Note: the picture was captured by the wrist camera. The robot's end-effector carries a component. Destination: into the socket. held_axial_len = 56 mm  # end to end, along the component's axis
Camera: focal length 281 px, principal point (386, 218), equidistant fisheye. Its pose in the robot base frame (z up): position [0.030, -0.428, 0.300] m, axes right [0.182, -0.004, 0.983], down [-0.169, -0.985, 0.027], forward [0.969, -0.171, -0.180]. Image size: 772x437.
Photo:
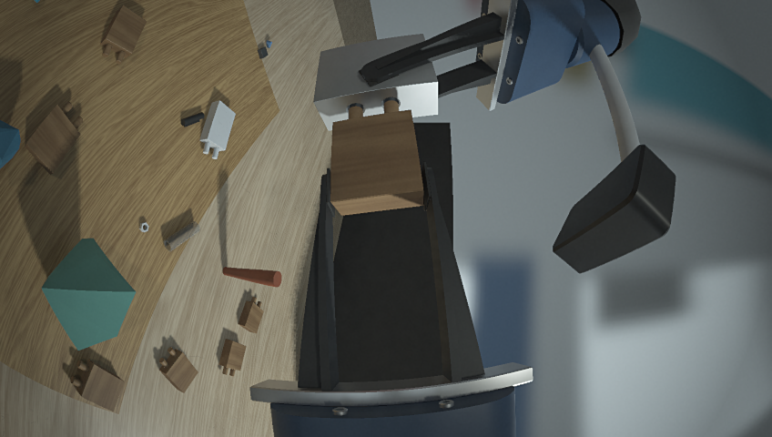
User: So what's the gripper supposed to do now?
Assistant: It's lined up and straight, so guide it straight in.
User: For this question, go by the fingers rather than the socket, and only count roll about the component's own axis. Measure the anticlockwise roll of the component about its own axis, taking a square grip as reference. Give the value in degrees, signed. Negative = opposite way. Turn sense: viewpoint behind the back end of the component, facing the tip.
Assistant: 8
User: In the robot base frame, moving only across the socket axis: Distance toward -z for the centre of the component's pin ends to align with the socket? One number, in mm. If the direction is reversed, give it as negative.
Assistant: 0.0
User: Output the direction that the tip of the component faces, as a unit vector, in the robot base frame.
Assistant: [0.50, 0.85, -0.16]
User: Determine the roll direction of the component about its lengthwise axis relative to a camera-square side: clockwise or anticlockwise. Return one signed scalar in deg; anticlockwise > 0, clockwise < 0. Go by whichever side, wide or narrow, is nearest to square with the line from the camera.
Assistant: 8
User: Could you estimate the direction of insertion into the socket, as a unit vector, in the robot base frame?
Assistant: [0.50, 0.85, -0.16]
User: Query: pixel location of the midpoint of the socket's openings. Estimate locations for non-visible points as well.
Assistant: (373, 106)
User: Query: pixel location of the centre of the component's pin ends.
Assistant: (373, 107)
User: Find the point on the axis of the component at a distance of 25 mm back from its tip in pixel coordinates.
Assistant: (375, 145)
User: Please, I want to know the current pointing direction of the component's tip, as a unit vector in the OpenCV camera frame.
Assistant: [-0.07, -0.93, 0.36]
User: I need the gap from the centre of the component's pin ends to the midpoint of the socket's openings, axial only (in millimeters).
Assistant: 0.5 mm
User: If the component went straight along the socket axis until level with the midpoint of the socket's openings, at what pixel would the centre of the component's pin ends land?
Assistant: (373, 106)
